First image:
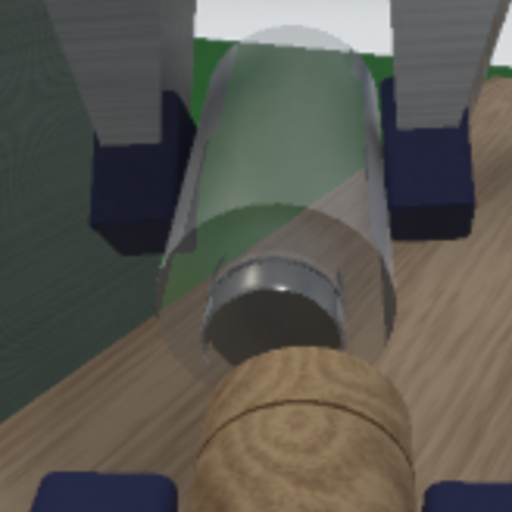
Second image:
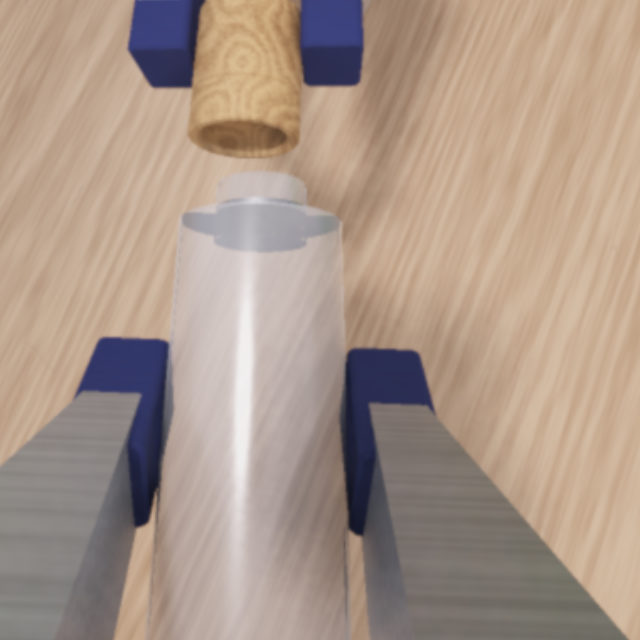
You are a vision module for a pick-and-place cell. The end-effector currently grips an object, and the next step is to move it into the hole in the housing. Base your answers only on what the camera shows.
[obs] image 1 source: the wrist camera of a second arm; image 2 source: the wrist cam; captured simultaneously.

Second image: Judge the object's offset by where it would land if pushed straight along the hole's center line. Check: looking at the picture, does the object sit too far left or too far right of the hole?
Too far right
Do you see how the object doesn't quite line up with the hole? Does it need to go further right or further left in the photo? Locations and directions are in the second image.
It needs to go further left.
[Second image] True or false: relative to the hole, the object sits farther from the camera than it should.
False
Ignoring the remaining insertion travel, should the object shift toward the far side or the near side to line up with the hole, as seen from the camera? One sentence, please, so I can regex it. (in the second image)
It should shift toward the far side.
